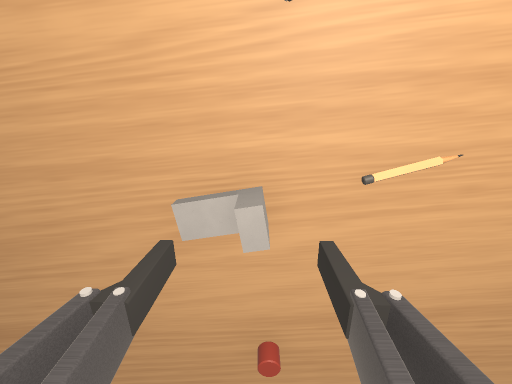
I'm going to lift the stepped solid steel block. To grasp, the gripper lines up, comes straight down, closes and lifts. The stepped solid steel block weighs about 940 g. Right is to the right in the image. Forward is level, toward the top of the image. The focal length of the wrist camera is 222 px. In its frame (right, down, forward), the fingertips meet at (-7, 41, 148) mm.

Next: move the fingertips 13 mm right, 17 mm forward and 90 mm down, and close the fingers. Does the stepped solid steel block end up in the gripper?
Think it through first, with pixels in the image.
Open fingertips: (217, 189) and (311, 189)
Their height above the table: 19 mm
Way in: clear.
The fingers overlap it by 39 mm from their tips.
Width at the pads: 24 mm
Once gripped, the pads press on it head-on.
Weight: about 940 g
Center of mass: (232, 216), 33 mm horizontally from the middle of where it's gripped
The pads can hold that.
Answer: Yes.

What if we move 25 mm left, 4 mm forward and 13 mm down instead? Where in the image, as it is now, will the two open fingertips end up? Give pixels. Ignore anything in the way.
(147, 237) and (279, 238)

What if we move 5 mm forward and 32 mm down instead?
(188, 224) and (308, 224)
